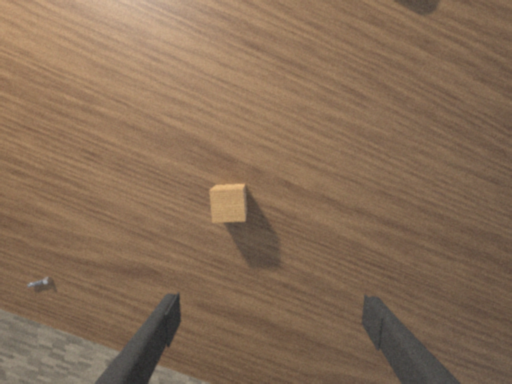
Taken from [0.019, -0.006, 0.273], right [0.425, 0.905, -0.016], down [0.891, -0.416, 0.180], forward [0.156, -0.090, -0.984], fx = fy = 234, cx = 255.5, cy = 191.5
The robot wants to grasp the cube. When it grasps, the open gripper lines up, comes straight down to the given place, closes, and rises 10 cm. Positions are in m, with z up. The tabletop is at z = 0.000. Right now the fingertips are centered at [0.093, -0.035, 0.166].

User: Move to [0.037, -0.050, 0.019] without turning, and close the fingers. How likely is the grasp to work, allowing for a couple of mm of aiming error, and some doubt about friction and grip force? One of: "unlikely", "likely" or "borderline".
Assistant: borderline
